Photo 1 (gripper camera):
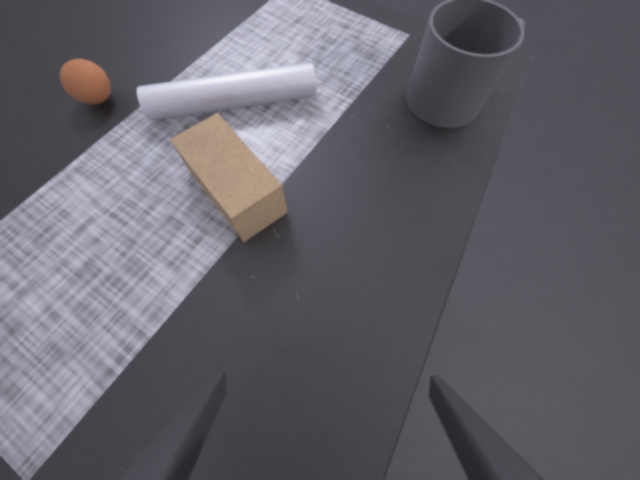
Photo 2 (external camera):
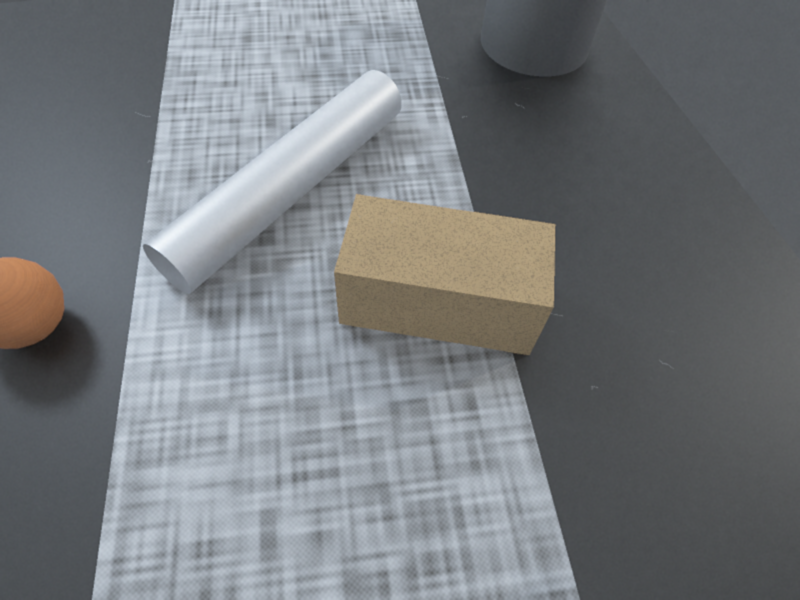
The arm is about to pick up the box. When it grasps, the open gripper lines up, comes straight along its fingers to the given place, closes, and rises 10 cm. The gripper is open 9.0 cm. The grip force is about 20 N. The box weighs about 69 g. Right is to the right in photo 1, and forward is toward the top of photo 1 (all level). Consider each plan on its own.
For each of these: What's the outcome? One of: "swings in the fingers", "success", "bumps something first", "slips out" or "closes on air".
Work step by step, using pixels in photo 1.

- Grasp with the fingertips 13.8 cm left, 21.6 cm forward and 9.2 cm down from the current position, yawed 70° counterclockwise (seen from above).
Open fingertips: (157, 177) and (205, 109)
Their height above the table: 3.7 cm
Way in: clear.
The fingers overlap it by 2.0 cm from their tips.
They meet a corner or a slope.
That's too steep for friction to hold.
Answer: slips out

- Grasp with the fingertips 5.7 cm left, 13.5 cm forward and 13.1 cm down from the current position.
Open fingertips: (220, 232) and (310, 234)
Their height above the table: -0.3 cm
Way in: a finger hits the table at (310, 239).
Answer: bumps something first

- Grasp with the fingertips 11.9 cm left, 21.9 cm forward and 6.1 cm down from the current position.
Open fingertips: (141, 114) and (241, 115)
Their height above the table: 6.7 cm
Way in: clear.
Between the pads: nothing. They close 1.8 cm short of it.
Answer: closes on air
